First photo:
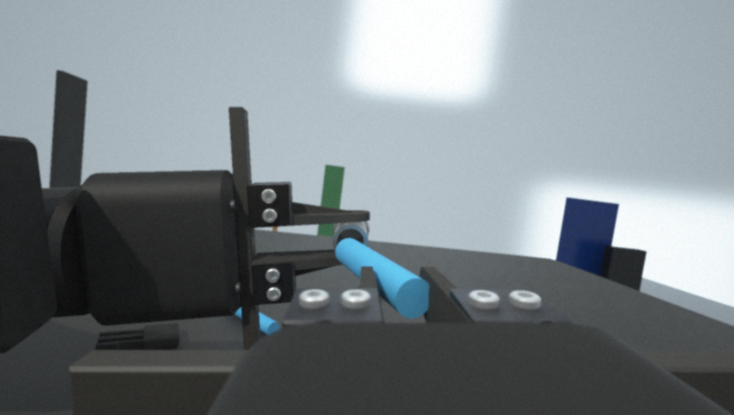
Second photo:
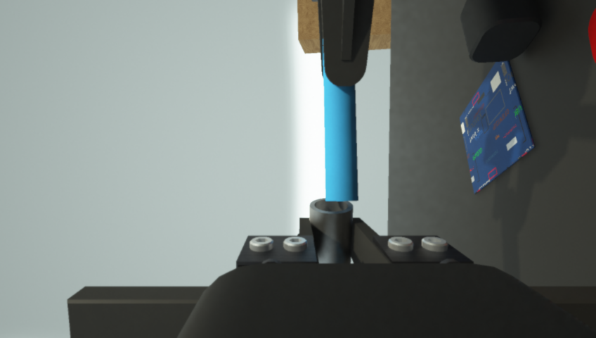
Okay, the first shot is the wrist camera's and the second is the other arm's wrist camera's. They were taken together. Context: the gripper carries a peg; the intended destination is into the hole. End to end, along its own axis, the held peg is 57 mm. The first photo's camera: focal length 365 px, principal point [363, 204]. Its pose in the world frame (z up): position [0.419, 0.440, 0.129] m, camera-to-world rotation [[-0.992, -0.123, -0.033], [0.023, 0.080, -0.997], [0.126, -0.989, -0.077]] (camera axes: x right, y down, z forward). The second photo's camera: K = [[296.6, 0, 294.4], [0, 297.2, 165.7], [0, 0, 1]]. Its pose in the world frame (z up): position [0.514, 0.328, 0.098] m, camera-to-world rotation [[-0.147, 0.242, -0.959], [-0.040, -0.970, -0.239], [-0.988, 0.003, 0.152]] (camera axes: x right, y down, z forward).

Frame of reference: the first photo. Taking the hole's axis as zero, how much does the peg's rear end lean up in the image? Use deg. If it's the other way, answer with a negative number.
0
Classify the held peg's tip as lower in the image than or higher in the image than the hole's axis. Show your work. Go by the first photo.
Leading end at [348, 251], hole at [350, 242]
Gap along the axis ≈ 2.0 mm
Pushed straight in, it lands at [348, 250]
Its miss has a component of 8.1 px down in the image
Scale that way ≈ 2.34 px/mm
Offset = 8.1 / 2.34 = 3.5 mm
Answer: lower
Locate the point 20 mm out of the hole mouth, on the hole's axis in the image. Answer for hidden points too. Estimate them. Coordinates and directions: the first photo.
[349, 254]
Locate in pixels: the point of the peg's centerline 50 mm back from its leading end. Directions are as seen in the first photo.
[402, 289]
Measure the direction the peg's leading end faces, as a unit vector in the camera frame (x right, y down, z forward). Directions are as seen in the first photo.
[-0.34, -0.10, 0.93]
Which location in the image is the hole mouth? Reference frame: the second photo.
[331, 205]
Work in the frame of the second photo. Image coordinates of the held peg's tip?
[341, 200]
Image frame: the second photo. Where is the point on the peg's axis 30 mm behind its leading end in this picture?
[339, 113]
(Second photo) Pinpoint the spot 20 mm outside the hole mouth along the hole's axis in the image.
[332, 147]
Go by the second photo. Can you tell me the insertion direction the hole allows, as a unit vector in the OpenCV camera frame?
[0.01, 0.97, 0.24]
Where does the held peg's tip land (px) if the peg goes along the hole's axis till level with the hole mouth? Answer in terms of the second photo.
[341, 206]
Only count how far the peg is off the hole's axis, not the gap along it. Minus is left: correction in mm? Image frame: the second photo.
-3.5 mm
